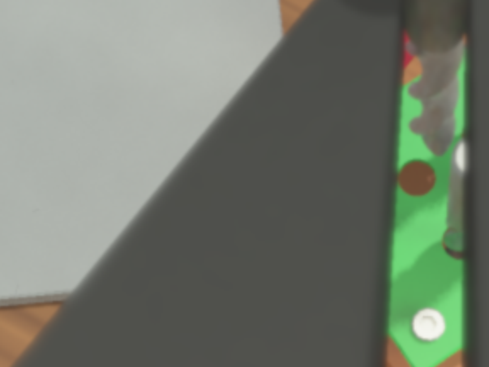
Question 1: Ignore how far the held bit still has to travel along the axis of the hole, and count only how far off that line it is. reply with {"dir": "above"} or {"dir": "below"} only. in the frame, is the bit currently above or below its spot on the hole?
{"dir": "below"}
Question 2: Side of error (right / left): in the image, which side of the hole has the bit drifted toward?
Right
